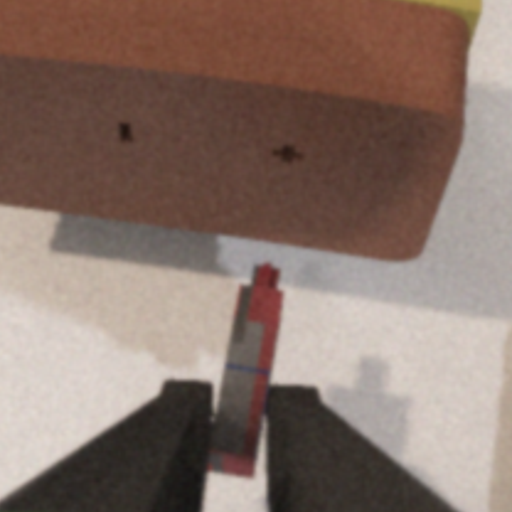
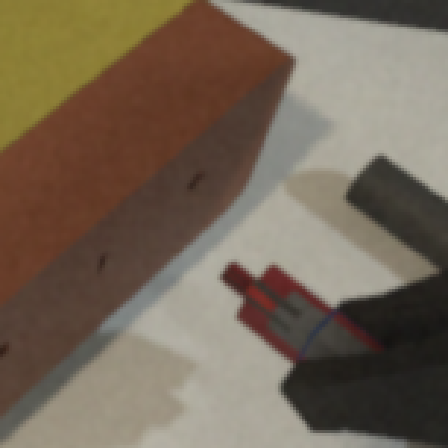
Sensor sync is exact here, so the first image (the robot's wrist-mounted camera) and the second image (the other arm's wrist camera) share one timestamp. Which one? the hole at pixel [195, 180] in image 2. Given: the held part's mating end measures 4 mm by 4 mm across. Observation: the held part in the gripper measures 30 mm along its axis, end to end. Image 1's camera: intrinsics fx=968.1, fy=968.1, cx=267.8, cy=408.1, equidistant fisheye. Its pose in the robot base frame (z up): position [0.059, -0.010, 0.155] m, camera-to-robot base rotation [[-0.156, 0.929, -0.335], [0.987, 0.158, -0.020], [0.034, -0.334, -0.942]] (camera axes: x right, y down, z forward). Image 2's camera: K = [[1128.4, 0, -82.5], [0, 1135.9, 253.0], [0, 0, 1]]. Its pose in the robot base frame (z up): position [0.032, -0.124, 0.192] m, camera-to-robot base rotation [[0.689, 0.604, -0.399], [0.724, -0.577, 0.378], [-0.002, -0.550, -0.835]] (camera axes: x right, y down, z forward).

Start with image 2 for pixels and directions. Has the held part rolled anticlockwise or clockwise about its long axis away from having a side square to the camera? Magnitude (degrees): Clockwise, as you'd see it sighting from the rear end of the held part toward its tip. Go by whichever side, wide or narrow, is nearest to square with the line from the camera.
Can't tell exactly from this view: probably between 45.0° clockwise and 12.0° anticlockwise. I'd look again from closer, or from another side.
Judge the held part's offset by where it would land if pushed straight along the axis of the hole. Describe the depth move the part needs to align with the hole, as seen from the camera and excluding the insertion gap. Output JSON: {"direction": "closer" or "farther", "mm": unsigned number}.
{"direction": "closer", "mm": 11.0}
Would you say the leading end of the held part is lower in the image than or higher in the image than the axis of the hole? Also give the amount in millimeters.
8.6 mm lower
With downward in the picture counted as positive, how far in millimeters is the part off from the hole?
+8.6 mm
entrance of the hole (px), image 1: (287, 154)
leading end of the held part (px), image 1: (267, 268)
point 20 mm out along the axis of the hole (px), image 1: (265, 281)
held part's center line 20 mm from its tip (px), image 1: (244, 395)
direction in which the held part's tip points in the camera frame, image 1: [0.16, -0.93, 0.33]
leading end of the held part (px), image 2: (226, 269)
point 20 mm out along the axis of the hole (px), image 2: (296, 255)
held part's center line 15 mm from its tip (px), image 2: (299, 326)
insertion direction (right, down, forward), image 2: [-0.69, -0.60, 0.40]
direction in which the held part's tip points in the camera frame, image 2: [-0.69, -0.61, 0.40]
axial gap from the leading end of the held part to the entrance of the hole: 10.8 mm
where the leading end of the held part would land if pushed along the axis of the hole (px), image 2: (176, 231)
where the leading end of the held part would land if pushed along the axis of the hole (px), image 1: (278, 206)
